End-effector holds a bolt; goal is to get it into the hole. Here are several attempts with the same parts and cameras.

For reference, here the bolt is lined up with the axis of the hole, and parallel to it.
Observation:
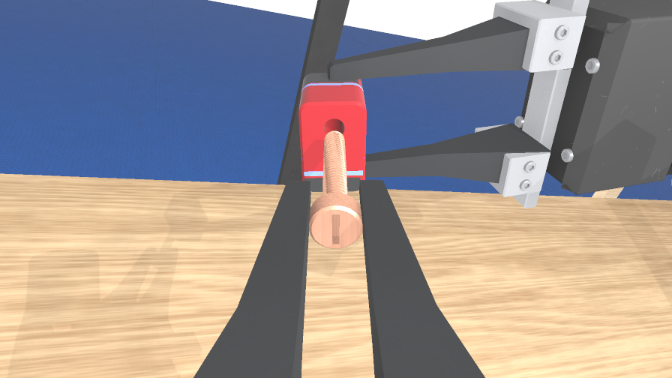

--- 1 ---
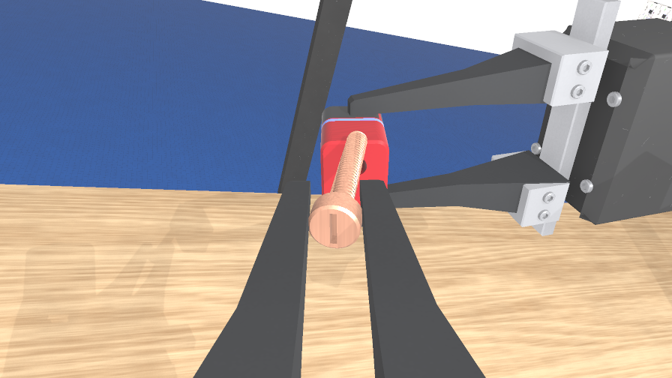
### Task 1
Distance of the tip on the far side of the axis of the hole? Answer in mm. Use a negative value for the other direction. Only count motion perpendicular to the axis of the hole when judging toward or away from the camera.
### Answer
-9
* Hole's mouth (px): [356, 166]

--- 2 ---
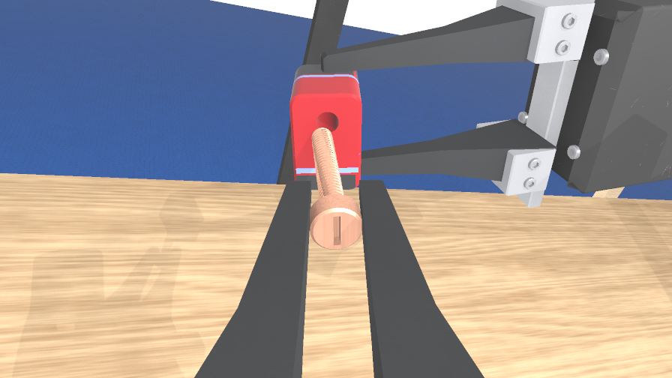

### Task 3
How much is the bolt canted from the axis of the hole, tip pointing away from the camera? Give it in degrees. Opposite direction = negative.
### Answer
-2

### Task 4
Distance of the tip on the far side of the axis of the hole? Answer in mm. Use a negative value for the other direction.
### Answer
4
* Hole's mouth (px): [327, 122]

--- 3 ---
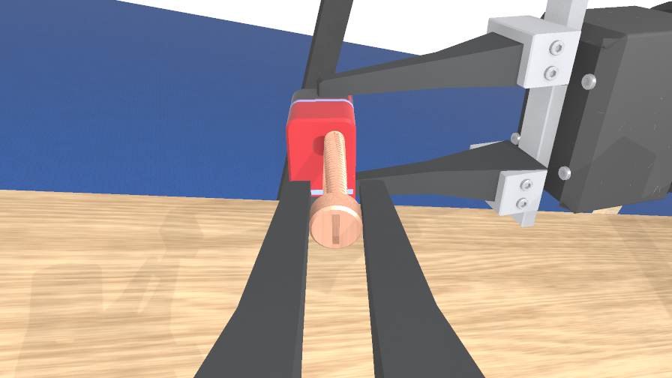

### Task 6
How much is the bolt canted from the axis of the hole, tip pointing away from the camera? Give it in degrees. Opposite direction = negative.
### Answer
-2

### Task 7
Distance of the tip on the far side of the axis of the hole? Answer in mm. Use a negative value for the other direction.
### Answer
-2
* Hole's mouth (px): [322, 145]

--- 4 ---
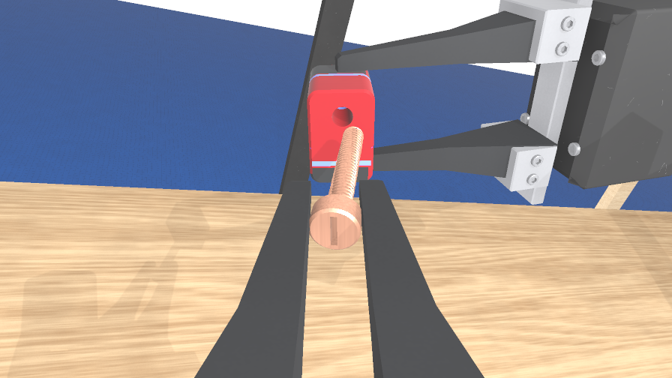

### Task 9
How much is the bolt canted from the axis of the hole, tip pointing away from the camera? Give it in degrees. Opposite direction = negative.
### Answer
-4

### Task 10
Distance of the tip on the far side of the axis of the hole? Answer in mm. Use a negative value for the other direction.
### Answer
2
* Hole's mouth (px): [342, 116]

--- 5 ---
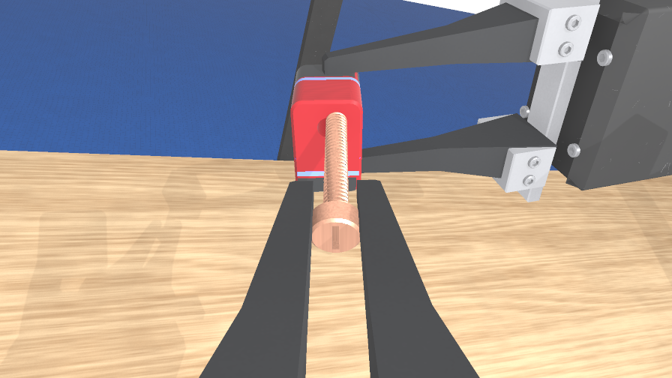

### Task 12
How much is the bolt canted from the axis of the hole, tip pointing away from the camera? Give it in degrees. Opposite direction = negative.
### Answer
-8

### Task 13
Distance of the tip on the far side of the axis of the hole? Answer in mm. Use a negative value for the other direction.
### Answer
-3
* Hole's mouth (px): [328, 127]

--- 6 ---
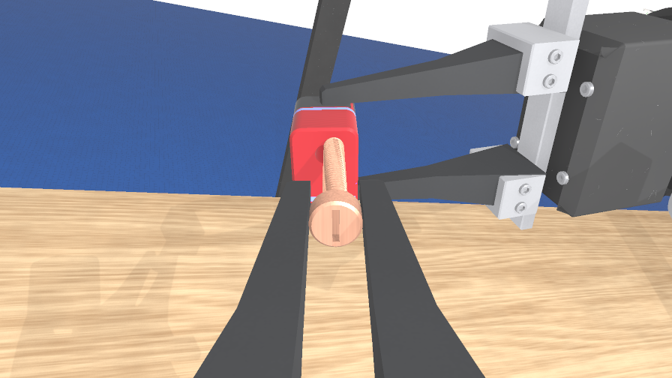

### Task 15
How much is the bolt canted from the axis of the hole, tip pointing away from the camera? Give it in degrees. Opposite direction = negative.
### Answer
3

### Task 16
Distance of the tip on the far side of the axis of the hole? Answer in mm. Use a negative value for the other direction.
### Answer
-4
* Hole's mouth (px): [325, 154]

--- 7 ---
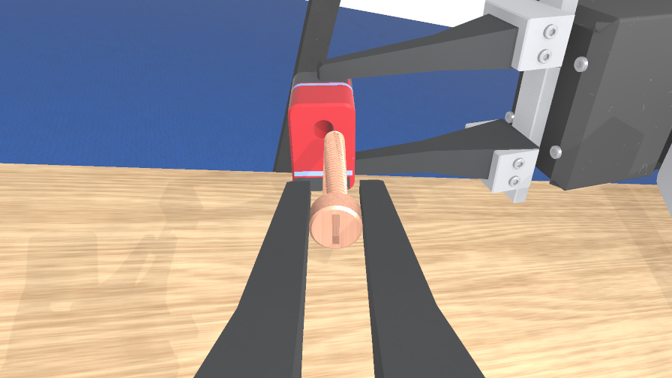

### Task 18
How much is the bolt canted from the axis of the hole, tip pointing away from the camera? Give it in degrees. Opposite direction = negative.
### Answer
2

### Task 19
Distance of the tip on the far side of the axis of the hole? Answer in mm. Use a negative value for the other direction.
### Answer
-1
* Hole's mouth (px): [323, 129]
